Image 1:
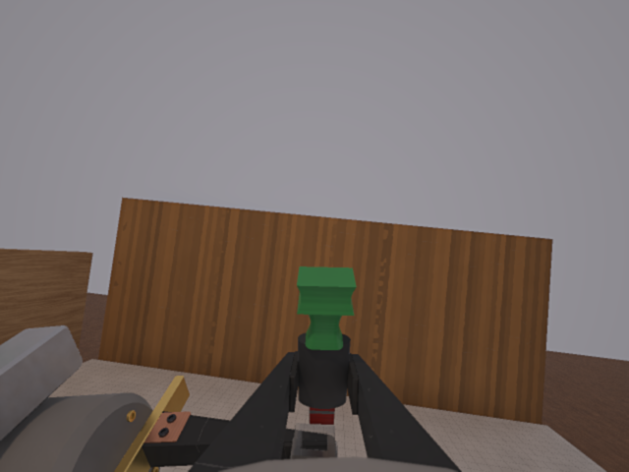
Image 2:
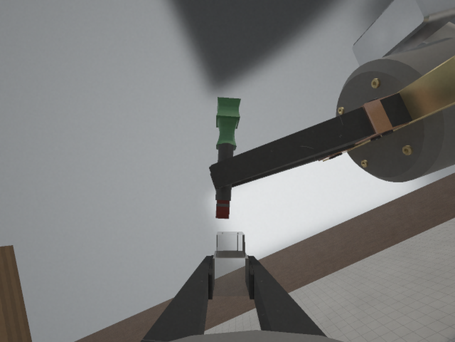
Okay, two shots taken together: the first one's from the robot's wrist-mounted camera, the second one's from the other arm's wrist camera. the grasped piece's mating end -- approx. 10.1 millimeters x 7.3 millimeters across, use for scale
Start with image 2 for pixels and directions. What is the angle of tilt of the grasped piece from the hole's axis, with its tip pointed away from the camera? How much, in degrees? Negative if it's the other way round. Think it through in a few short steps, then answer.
If it were straight, the grasped piece would be seen about 88° from end-on
It's seen about 88° from end-on
Its tail end leans 88 - 88 = 0°
Answer: 0
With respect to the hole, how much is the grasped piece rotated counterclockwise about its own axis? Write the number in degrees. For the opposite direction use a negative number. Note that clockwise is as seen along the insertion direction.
2
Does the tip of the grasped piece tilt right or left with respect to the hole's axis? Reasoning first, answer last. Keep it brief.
Tip at (222, 218)
50 mm back along its center line: (226, 131)
If it were straight, that would be at (222, 131)
The difference has a component of 4.7 px right
At about 1.71 px/mm, that's 4.7 / 1.71 = 2.7 mm
Its tail end leans asin(2.7 / 50) = 3° that way, so its tip points left
Answer: Left
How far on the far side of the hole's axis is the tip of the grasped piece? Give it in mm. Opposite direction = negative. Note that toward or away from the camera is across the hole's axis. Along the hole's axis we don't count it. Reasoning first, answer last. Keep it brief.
Image 2: tip at (222, 218), hole at (230, 233)
Image 1: tip at (321, 416), hole at (314, 439)
Let g be the gap along the axis, d the offset away from image 2's camera, and s the offset to the right in image 2
s ≈ -4.4 mm
In image 2 it looks 7.8 mm out along the axis: 0.99 g + 0.1 d = 7.8
In image 1 it looks 2.7 mm across the axis (right is positive): 1.0 d - 0.04 s = 2.7
Solving: g = 7.6 mm, d = 2.5 mm
Answer: 2.5
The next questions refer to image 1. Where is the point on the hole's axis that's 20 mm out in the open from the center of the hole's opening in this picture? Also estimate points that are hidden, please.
(315, 401)
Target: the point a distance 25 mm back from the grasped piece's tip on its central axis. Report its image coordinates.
(323, 370)
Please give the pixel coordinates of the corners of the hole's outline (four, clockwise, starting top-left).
(302, 430), (327, 431), (327, 449), (300, 447)
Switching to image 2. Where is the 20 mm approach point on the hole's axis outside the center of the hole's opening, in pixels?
(230, 195)
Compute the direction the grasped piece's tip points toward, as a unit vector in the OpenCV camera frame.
[-0.06, 0.99, -0.15]
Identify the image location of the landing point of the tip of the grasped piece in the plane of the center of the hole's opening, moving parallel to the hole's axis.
(222, 232)
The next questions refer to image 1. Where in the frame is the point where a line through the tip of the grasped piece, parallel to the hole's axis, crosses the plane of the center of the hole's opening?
(321, 430)
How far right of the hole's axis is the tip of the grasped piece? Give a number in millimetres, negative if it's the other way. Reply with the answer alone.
2.6
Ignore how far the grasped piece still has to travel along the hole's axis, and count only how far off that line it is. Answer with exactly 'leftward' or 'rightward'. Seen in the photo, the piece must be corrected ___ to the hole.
leftward
